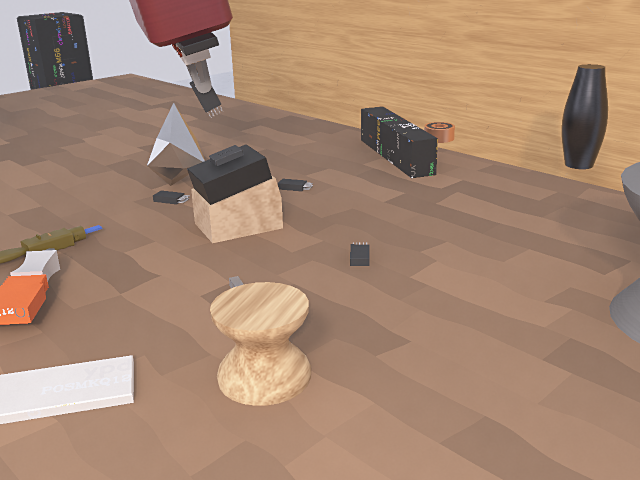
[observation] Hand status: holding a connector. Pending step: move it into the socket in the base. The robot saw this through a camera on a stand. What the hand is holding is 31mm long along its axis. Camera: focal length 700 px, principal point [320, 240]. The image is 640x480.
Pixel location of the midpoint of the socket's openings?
[225, 152]
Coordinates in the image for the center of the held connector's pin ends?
[216, 114]
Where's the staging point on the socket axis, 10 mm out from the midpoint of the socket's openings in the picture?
[221, 140]
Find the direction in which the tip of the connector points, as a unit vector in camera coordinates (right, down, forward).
[0.36, 0.72, 0.59]
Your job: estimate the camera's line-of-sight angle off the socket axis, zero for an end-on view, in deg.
70°
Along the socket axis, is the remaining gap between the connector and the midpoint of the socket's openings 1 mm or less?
No
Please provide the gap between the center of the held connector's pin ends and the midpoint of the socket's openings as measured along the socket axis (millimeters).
31.5 mm
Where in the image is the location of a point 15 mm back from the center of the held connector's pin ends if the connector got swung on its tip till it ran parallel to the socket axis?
[210, 95]
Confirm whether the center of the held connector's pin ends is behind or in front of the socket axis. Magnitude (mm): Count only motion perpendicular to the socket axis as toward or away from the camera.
Hard to tell from this view: somewhere between 7.0 mm in front and 3.0 mm behind. I'd look again from closer, or from another side.
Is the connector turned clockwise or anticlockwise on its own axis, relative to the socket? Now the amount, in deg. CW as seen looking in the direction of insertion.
Unclear from this view: somewhere between 17° clockwise and 16° anticlockwise. A closer look or another angle would help.
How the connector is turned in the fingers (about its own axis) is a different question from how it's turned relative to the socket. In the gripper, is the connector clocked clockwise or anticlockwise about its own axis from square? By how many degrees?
Can't tell exactly from this view: somewhere between 23° clockwise and 10° anticlockwise. I'd look again from closer, or from another side.
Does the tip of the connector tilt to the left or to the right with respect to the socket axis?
Right
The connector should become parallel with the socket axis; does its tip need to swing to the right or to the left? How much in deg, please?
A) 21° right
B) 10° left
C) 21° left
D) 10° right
B
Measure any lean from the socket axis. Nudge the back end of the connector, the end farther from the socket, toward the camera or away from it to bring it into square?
Away from it
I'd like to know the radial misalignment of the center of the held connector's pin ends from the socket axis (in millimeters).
3.0 mm
